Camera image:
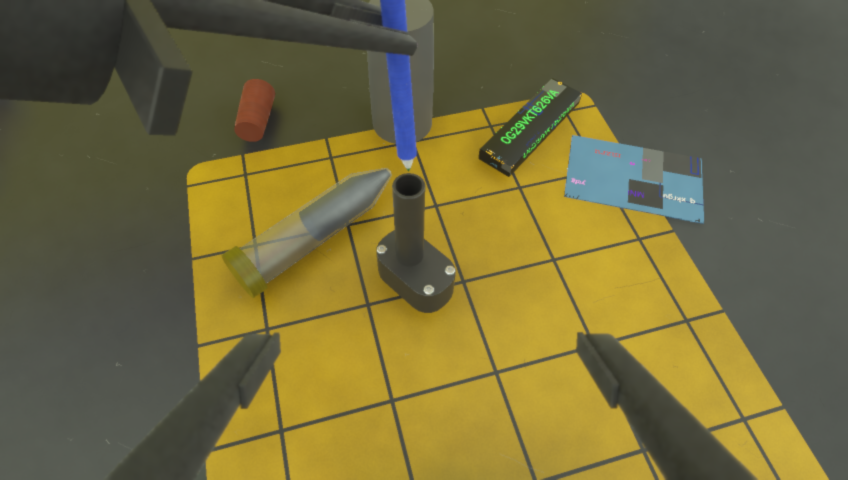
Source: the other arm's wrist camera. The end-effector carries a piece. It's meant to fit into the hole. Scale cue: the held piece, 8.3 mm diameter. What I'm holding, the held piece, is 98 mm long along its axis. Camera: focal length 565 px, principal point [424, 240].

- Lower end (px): [408, 170]
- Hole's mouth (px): [408, 185]
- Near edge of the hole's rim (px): [408, 196]
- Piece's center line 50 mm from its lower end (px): [399, 75]
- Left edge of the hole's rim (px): [395, 185]
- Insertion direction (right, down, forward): [-0.01, 0.55, 0.84]
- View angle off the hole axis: 39 deg
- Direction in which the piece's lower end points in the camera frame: [0.05, 0.62, 0.79]
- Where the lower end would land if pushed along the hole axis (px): [408, 183]

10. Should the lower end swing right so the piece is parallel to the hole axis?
No

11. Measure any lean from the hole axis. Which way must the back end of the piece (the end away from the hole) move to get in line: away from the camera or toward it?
Toward it

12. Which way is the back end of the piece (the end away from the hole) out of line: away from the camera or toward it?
Away from the camera

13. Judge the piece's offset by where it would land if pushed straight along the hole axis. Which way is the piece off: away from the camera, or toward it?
away
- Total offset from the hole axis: 1.1 mm
